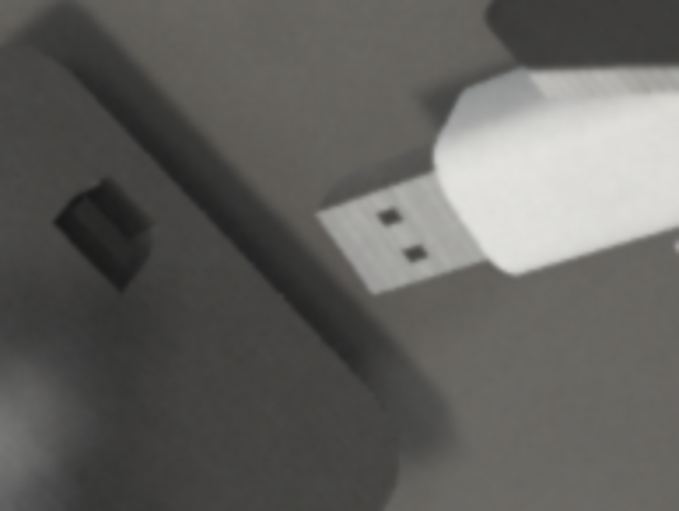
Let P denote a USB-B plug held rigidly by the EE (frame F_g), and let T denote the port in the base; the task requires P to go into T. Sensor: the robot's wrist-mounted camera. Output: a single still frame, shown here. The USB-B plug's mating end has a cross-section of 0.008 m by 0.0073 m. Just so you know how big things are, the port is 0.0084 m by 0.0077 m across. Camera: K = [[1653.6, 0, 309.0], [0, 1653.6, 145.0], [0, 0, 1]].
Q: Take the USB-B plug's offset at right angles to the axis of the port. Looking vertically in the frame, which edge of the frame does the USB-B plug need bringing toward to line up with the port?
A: The top edge
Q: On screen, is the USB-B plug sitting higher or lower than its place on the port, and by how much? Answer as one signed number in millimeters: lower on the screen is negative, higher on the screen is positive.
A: -9.1 mm
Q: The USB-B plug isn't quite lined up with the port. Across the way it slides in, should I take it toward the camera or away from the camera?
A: toward
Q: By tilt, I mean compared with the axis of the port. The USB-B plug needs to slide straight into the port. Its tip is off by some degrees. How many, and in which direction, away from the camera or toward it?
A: 9.5 degrees, toward the camera.
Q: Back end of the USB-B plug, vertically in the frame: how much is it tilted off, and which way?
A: 6.3°, down
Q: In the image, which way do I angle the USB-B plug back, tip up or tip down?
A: Tip down
